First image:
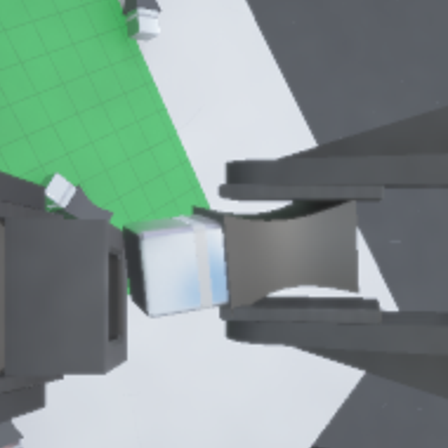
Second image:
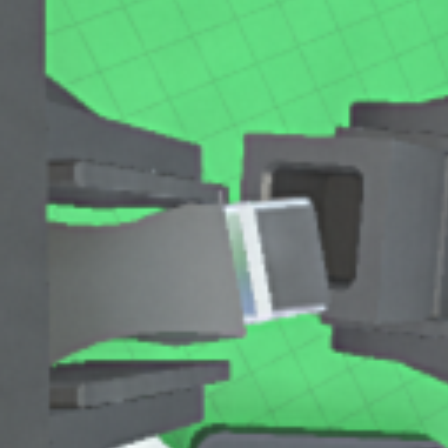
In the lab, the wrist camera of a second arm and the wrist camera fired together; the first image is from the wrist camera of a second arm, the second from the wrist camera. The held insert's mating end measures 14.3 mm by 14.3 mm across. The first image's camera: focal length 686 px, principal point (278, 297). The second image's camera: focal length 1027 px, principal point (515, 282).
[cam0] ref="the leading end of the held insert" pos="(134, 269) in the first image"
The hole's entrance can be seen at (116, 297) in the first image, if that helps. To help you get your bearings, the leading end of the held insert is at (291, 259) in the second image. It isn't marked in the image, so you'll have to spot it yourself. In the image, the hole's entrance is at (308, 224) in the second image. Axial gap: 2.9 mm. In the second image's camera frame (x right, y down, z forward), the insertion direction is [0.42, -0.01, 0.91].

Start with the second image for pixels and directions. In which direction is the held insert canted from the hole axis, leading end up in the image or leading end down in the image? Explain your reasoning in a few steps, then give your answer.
Leading end at (291, 259)
30 mm back along its center line: (58, 291)
If it were straight, that would be at (112, 255)
The difference has a component of 41.0 px down in the image
At about 9.47 px/mm, that's 41.0 / 9.47 = 4.3 mm
Its tail end leans asin(4.3 / 30) = 8° that way, so its leading end points up in the image
=> up
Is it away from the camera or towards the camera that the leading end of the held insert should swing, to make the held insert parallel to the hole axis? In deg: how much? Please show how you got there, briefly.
If it were straight, the held insert would be seen about 37° from end-on
It's seen about 56° from end-on
Its tail end leans 56 - 37 = 19° away from the camera, so its leading end points towards the camera
=> 19° away
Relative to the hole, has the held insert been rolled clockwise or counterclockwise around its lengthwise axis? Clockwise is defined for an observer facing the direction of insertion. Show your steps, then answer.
Across its leading end, its midline runs from (282, 207) to (301, 311)
Matched to the hole, that would run from (289, 206) to (293, 310)
So it's rolled about 14° counterclockwise
=> counterclockwise
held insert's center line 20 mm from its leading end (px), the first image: (245, 253)
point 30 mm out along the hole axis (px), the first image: (295, 297)
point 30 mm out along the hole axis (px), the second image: (137, 211)
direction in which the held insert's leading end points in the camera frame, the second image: [0.69, -0.13, 0.72]
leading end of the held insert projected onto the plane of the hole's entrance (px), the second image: (305, 259)
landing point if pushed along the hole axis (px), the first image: (116, 269)
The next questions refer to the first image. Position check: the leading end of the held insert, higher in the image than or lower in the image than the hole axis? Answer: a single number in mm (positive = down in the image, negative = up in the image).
-4.6
